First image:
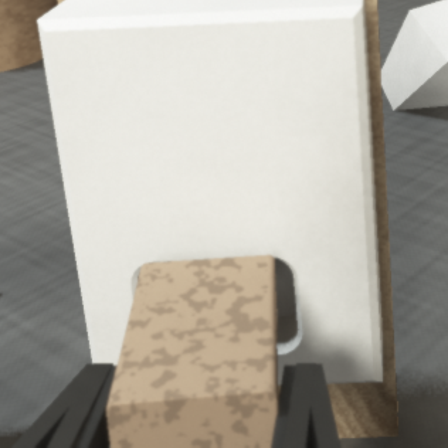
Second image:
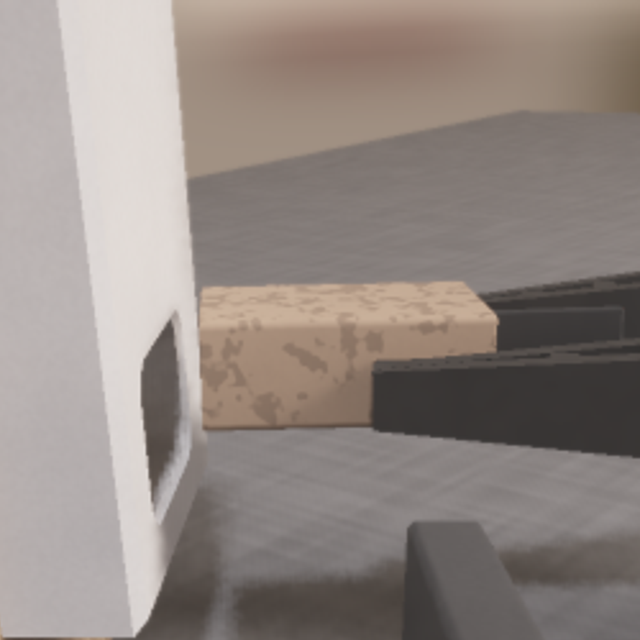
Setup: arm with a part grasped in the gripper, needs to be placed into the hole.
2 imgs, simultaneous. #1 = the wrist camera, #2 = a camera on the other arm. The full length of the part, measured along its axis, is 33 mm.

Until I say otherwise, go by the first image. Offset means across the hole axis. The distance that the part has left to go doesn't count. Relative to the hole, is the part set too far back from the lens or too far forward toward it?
Too far forward toward the lens, 6.6 mm.
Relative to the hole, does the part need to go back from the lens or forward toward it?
Back from the lens, 6.6 mm.
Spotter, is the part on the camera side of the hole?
Yes
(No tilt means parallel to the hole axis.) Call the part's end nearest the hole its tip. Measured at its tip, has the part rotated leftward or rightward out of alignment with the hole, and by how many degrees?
Leftward, 7.4°
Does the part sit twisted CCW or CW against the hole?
It sits twisted 2.7° CW.
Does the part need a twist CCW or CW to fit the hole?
It needs a 2.7° twist CCW.
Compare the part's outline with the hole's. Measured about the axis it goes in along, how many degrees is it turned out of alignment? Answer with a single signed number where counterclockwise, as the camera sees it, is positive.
-2.7 degrees
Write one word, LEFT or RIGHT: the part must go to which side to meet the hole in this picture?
RIGHT
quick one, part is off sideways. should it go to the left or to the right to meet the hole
to the right
